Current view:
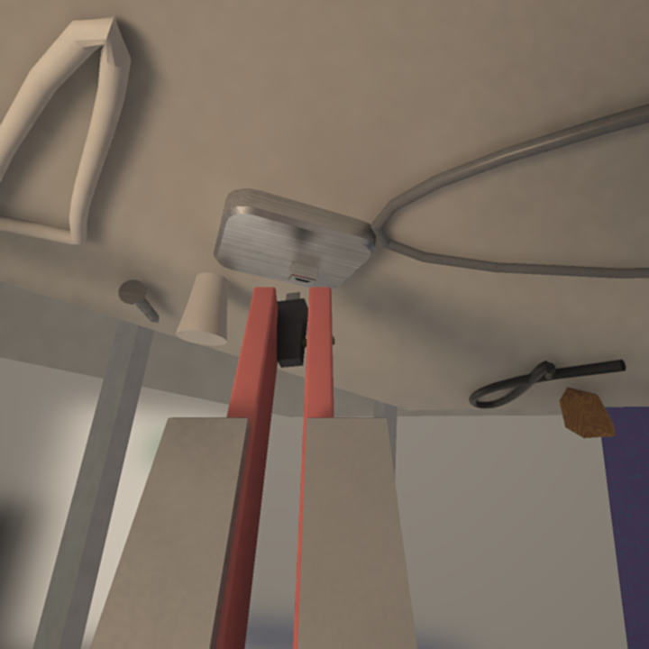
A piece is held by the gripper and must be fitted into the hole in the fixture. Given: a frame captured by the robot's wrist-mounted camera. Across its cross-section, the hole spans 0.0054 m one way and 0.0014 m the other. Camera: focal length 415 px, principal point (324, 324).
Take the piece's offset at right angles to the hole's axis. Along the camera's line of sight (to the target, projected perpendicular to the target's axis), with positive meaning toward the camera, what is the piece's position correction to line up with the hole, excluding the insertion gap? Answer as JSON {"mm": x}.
{"mm": 2.1}
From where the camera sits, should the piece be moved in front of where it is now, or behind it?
in front
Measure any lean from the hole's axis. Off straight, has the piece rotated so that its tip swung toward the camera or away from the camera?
Away from the camera
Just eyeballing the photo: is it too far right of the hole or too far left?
It's too far left.
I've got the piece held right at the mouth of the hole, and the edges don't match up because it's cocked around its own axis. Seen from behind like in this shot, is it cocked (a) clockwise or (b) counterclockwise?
b
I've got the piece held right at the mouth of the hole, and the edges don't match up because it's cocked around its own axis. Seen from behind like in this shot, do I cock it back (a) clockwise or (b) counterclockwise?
a
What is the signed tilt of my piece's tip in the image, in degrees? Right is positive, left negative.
-3.3°
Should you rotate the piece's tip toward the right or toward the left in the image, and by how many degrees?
Toward the right, 3.3°
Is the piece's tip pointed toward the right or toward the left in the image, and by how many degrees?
Toward the left, 3.3°
